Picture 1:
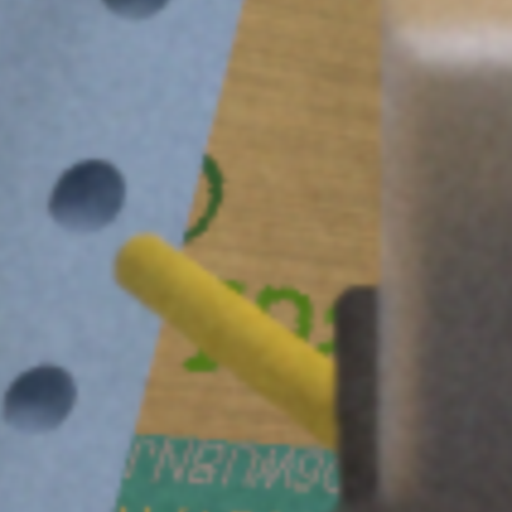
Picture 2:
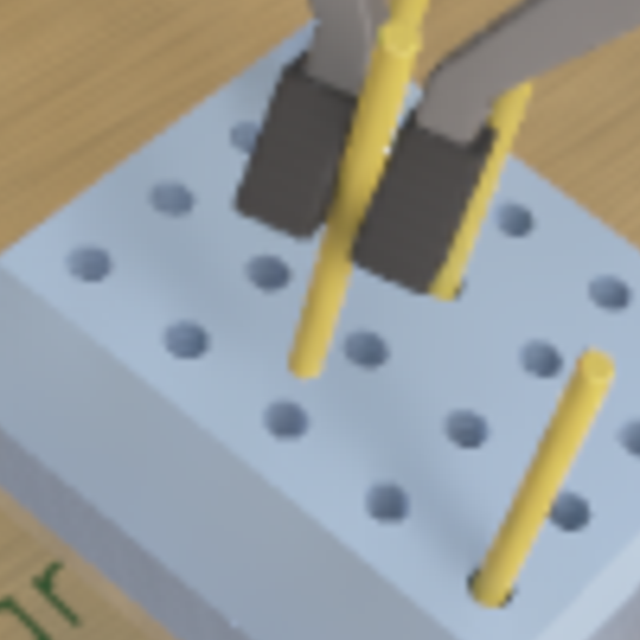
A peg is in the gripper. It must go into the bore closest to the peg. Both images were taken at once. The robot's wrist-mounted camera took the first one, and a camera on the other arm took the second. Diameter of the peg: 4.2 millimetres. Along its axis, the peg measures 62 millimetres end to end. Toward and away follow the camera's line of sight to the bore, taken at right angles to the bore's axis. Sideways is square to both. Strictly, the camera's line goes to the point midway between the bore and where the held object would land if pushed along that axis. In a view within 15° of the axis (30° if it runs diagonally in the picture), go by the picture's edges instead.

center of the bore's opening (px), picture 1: (87,197)
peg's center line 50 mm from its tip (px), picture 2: (378,110)
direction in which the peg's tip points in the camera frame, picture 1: [-0.57, -0.35, 0.75]
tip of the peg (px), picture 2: (304,365)
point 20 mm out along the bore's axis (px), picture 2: (318,317)
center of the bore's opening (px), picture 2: (285,419)
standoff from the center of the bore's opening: 10.1 mm
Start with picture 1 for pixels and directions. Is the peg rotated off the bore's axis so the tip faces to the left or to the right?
left
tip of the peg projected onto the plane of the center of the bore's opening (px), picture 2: (287,415)
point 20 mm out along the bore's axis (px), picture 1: (213,324)
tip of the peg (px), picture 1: (137,260)
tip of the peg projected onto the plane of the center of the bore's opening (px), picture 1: (78,199)
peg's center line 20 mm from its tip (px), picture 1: (312,391)
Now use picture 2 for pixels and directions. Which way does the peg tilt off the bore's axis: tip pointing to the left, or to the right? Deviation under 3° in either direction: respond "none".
none
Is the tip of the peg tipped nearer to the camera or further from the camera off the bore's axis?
further
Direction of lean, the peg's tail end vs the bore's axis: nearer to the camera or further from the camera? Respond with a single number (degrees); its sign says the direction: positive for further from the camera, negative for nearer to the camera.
-7
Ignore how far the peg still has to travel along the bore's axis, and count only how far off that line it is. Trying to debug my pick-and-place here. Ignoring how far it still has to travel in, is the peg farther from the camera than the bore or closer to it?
Farther
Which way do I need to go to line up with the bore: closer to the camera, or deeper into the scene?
Closer to the camera.
